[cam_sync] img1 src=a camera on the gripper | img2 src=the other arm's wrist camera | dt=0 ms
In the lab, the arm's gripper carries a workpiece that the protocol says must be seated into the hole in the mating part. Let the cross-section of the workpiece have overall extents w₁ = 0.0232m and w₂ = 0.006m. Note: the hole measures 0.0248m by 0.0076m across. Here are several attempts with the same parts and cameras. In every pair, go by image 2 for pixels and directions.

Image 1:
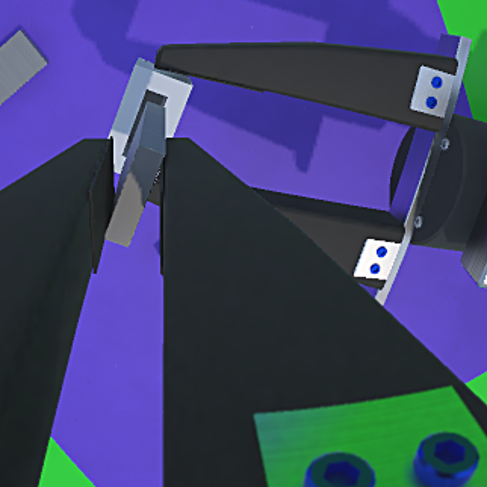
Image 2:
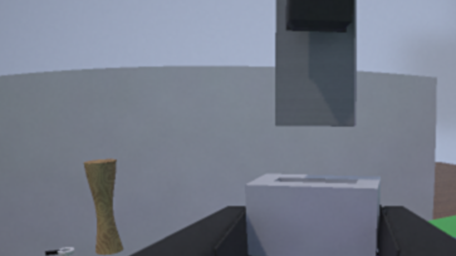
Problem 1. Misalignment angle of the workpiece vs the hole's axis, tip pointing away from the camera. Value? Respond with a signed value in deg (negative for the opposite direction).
0

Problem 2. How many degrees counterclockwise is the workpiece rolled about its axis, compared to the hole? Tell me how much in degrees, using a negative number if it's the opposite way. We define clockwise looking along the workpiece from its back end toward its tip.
0

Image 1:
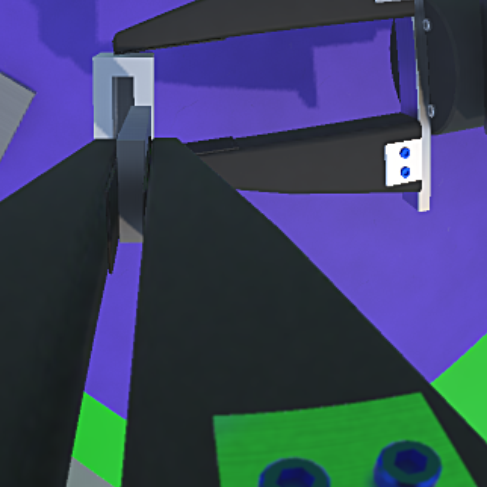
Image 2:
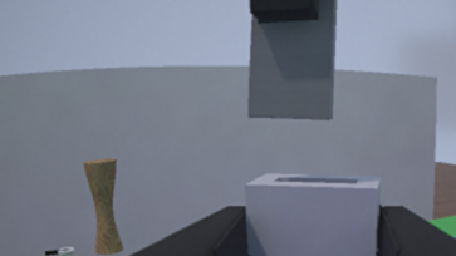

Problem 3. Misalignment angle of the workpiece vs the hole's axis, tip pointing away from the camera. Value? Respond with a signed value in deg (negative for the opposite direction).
0

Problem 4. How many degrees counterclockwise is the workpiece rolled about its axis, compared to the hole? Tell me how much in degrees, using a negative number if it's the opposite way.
1
